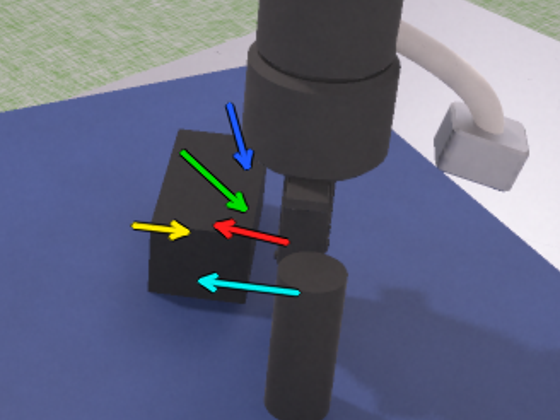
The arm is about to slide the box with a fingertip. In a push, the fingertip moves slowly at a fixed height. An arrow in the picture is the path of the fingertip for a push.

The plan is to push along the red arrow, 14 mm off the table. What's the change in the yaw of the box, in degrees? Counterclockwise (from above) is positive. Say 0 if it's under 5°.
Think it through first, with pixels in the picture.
The push goes from (286, 242) to (217, 225).
In the picture, it goes mostly left.
The center of mass is at (210, 212). Projected to the push's height, it's at (209, 224).
The push's line passes through the center of mass.
Pushing left, through the center of mass, slides it with almost no turn.
Answer: 0
